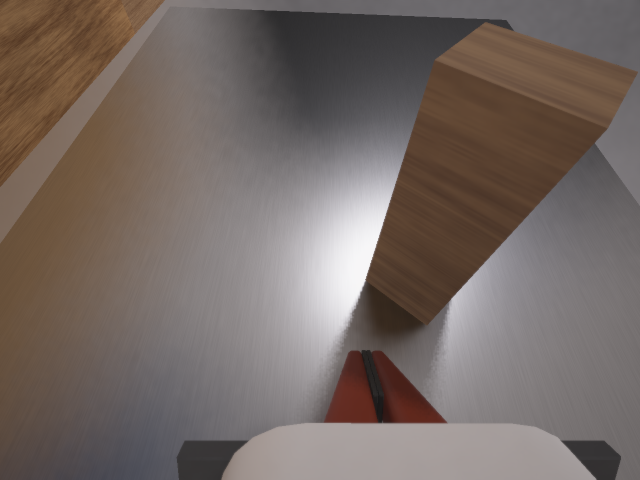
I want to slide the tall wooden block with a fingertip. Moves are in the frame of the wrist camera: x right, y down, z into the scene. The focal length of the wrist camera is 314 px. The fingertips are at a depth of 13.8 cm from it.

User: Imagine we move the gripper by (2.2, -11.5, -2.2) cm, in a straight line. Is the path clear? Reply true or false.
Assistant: false
